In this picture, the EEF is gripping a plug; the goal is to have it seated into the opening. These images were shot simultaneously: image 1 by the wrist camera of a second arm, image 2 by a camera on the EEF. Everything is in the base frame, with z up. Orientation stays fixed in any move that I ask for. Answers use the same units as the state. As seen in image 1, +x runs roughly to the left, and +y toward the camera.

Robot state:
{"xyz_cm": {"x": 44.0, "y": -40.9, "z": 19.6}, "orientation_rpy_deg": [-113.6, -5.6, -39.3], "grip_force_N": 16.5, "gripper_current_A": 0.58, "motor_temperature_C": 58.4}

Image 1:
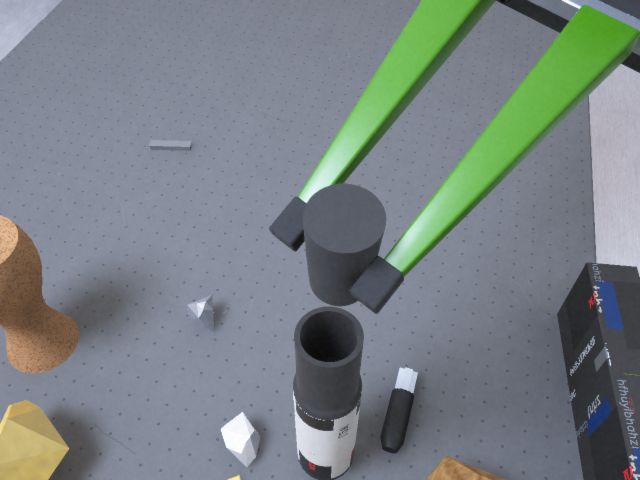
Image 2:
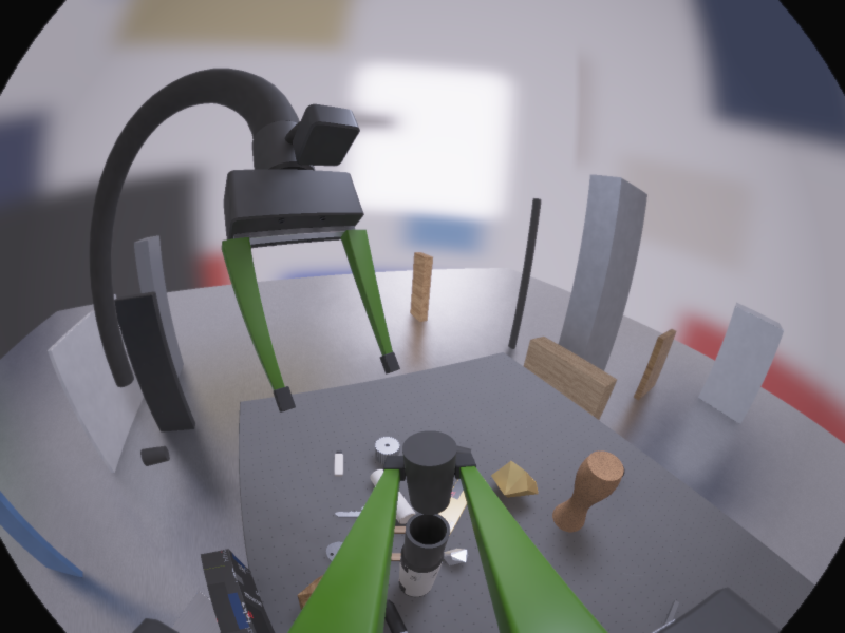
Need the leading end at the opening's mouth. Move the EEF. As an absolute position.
{"x": 44.3, "y": -40.9, "z": 15.5}
